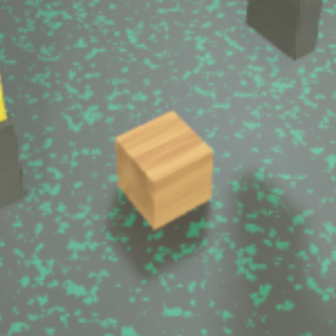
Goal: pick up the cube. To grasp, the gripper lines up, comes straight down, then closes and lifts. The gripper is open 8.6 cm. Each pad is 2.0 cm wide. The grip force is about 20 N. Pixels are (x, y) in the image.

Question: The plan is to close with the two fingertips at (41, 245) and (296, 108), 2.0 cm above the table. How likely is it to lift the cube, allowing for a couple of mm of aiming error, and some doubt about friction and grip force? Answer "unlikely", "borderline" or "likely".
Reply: borderline
